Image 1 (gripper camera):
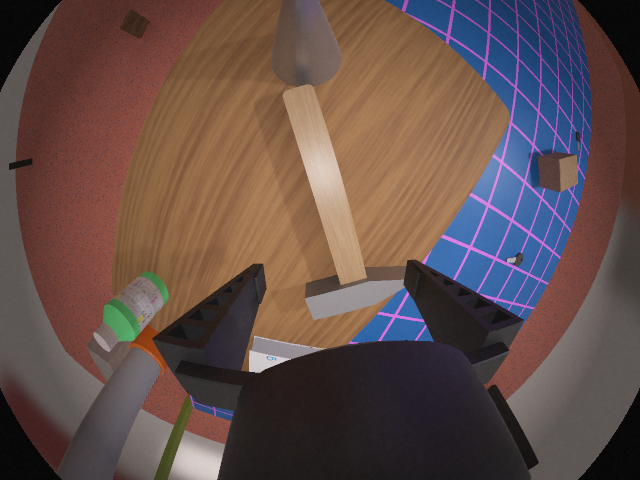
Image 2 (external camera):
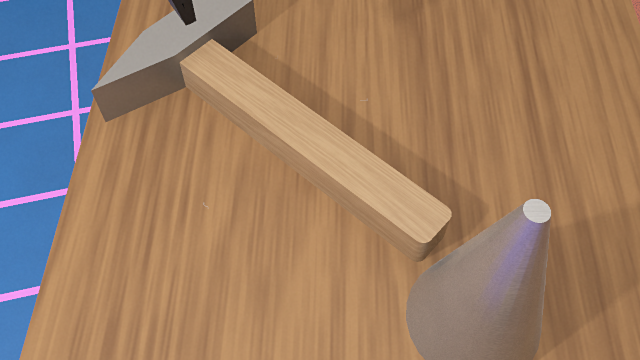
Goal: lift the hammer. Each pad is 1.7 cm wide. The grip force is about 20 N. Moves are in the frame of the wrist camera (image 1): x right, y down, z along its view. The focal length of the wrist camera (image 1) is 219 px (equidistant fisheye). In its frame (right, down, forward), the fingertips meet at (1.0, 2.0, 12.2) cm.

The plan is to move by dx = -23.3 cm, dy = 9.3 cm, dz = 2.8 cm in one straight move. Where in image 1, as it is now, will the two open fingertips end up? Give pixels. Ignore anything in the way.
(100, 334) and (140, 349)

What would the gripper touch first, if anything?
The bottle

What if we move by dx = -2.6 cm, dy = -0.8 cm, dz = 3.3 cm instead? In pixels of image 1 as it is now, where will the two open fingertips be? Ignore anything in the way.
(242, 257) and (354, 255)

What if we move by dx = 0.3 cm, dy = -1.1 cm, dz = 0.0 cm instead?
(270, 257) and (410, 254)

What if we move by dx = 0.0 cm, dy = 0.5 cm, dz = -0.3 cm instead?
(264, 284) and (406, 280)

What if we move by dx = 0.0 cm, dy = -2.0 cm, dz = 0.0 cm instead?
(264, 242) and (405, 239)
